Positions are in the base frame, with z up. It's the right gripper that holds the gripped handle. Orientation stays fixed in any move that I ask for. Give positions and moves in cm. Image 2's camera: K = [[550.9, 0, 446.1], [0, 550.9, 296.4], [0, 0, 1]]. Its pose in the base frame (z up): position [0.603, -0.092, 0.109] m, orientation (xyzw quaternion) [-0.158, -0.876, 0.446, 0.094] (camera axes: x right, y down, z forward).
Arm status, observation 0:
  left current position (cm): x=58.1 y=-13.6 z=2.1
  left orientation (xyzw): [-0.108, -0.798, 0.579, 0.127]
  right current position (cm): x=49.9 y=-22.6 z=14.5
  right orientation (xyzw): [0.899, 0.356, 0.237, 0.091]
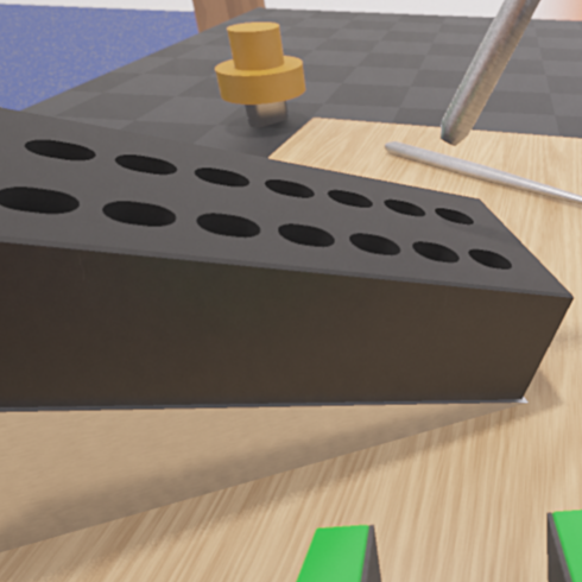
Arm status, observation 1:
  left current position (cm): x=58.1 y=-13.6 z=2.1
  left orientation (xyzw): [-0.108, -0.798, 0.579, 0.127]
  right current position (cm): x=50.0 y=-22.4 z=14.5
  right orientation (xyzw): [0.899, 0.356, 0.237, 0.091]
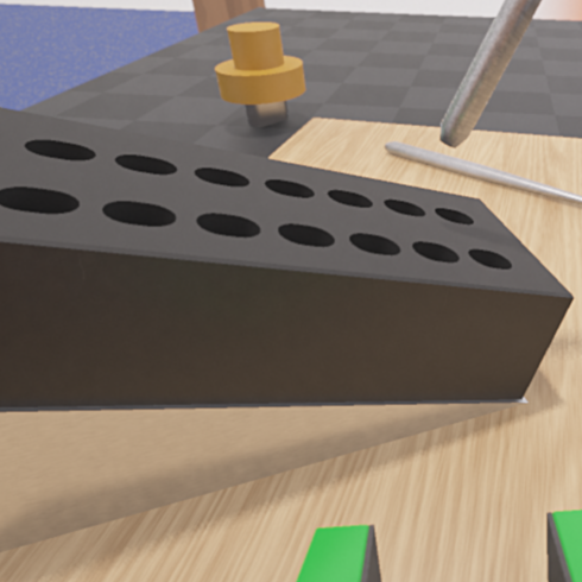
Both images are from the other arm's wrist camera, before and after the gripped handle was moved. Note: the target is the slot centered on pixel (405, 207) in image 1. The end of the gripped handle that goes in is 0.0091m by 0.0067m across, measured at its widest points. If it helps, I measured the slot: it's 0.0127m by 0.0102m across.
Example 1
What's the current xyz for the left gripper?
x=58.1 y=-13.6 z=2.1
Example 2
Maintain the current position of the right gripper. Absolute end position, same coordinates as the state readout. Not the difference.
x=50.0 y=-22.4 z=14.5
